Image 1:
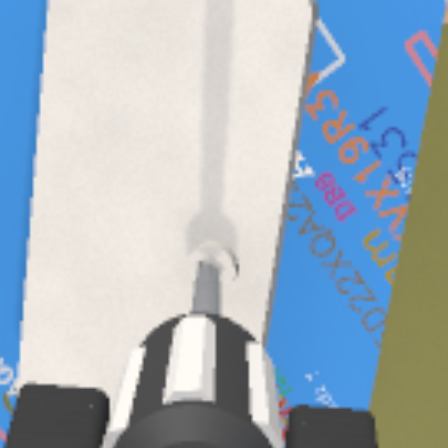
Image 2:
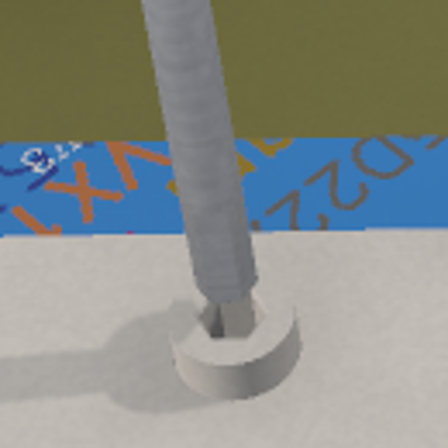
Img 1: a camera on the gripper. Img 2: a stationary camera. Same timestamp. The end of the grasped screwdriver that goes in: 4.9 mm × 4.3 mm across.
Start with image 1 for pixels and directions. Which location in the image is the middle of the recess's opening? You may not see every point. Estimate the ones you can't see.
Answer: (209, 271)
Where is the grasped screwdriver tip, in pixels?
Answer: (208, 274)
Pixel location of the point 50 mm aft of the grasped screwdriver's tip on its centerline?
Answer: (204, 333)
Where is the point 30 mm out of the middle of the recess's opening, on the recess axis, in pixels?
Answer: (184, 304)
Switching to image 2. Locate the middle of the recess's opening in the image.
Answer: (231, 313)
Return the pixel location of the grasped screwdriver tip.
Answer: (227, 286)
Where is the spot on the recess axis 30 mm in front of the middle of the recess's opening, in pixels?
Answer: (189, 64)
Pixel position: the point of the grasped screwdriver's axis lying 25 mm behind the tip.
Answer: (184, 46)
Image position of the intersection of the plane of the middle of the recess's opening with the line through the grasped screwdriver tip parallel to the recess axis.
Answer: (231, 311)
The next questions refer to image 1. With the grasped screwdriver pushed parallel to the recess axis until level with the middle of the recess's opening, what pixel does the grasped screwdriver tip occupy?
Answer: (210, 271)
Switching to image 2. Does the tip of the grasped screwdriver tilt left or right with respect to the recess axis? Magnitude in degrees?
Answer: 0°
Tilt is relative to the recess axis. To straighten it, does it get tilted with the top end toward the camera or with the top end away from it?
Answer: Top toward
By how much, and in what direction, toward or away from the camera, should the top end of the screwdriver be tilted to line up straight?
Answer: 8° toward the camera
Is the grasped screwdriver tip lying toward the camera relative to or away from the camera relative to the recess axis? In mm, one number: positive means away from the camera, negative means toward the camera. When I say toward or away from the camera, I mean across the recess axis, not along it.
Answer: 0.2
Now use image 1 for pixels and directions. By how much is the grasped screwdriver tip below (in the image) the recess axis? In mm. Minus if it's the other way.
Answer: 0.0
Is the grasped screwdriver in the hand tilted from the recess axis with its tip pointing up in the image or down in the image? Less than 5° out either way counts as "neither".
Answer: neither
